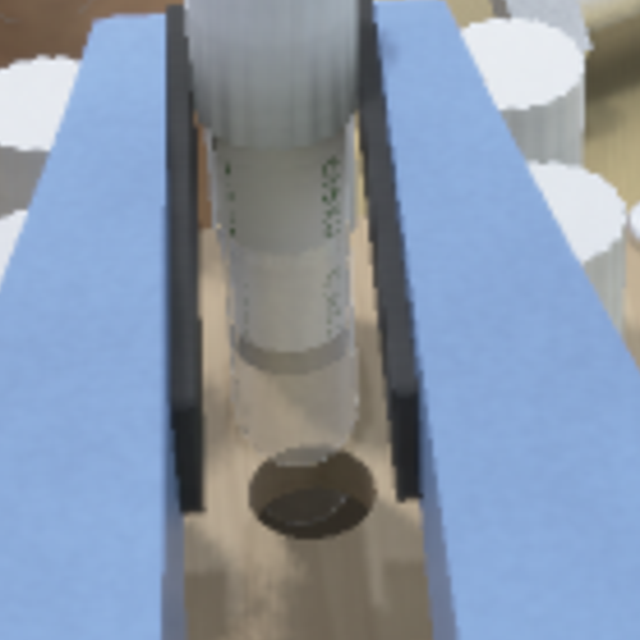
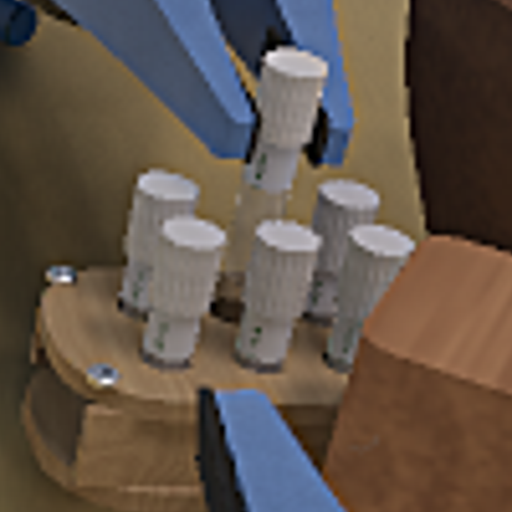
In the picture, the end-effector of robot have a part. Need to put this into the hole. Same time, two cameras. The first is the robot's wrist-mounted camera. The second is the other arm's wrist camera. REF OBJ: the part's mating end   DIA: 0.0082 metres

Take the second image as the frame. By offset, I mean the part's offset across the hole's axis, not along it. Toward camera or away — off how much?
1.1 mm away from the camera.
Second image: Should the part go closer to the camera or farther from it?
Closer
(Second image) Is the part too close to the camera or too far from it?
Too far
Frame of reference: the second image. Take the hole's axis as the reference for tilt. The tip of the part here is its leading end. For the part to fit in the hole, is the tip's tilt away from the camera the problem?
Yes
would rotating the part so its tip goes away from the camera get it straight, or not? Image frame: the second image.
no
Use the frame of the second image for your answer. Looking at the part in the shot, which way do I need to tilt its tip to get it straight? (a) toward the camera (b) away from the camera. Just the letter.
a
